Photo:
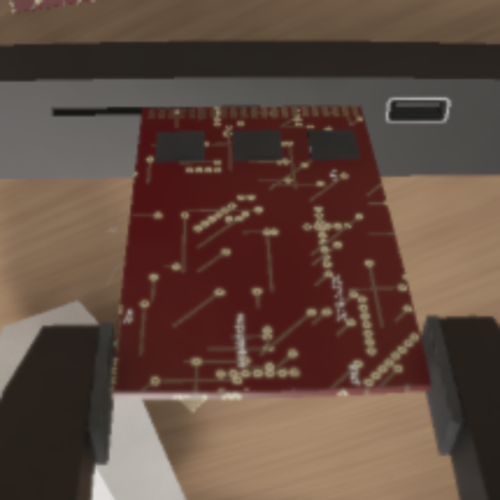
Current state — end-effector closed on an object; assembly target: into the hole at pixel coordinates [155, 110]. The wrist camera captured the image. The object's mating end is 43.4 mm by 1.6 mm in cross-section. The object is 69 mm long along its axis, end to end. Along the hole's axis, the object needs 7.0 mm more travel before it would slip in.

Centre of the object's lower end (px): (252, 109)
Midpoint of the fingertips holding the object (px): (270, 338)
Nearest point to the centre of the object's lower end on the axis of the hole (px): (153, 130)
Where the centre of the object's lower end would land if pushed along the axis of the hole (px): (250, 90)
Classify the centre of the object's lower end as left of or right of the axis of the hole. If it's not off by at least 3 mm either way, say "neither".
Right
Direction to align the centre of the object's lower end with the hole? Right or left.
Left
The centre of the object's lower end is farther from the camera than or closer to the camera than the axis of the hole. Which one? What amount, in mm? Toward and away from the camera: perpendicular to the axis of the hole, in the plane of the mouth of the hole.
Closer, 5.2 mm
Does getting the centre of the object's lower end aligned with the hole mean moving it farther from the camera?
Yes
